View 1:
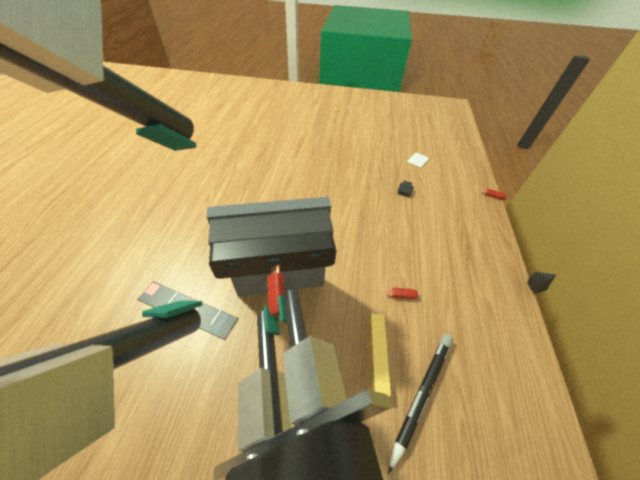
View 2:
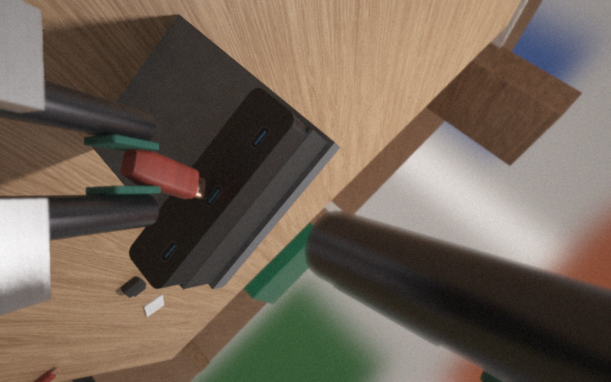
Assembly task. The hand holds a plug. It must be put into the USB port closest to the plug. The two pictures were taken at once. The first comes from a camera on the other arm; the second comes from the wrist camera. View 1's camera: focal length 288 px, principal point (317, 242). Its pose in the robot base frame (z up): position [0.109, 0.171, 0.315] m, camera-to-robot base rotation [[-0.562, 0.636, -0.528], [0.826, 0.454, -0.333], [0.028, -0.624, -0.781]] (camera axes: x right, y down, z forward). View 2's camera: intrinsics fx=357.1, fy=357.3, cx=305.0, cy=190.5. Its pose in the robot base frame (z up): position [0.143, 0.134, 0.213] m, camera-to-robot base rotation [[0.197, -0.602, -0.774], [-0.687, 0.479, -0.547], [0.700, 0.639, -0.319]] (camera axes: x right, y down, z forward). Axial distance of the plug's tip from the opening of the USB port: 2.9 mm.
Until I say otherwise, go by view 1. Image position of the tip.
(275, 266)

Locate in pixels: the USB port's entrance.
(274, 260)

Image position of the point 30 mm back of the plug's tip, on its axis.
(276, 307)

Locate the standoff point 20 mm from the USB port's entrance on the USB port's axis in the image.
(276, 284)

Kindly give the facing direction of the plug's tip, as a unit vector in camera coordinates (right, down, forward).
[-0.11, -0.86, 0.49]

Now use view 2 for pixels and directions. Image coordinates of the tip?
(202, 188)

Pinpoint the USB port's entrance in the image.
(213, 195)

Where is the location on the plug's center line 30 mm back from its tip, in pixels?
(141, 166)

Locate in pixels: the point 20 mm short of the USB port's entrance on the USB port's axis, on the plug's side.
(180, 190)

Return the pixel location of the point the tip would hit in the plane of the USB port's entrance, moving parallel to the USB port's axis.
(207, 189)

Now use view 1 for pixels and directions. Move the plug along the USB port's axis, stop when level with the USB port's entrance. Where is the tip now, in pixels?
(274, 263)

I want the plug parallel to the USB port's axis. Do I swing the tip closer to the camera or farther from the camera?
Farther

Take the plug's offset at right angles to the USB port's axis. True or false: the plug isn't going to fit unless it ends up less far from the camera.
True

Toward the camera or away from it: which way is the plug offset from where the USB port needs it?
Away

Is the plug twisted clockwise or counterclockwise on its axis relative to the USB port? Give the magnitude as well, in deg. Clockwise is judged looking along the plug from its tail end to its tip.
Counterclockwise, 43°

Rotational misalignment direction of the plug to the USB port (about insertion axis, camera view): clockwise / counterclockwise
counterclockwise

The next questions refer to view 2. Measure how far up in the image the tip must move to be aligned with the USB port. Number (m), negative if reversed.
-0.0019

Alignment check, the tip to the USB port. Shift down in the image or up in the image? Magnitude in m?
Down, 0.0019 m
